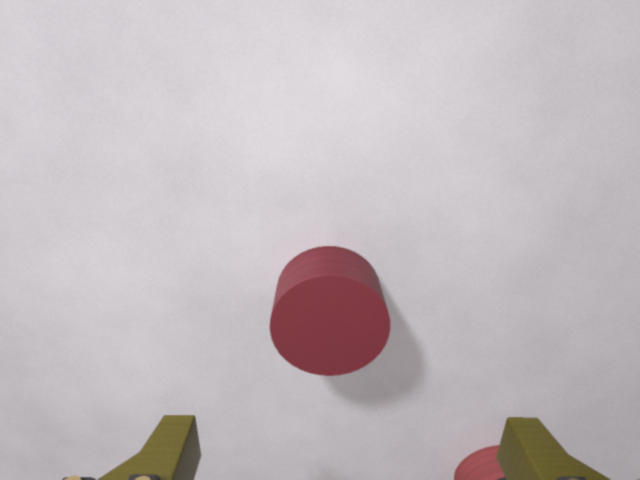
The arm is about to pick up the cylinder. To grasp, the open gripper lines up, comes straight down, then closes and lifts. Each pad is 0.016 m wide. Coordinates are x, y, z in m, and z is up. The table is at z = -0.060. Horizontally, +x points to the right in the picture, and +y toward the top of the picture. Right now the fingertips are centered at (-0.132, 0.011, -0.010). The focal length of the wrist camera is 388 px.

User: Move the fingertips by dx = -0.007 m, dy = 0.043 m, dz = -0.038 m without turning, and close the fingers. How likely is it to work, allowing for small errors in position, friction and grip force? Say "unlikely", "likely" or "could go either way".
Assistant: unlikely

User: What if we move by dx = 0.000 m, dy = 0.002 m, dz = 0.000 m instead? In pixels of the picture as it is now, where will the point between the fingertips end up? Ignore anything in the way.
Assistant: (350, 433)

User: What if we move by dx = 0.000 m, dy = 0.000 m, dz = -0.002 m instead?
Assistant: (349, 431)
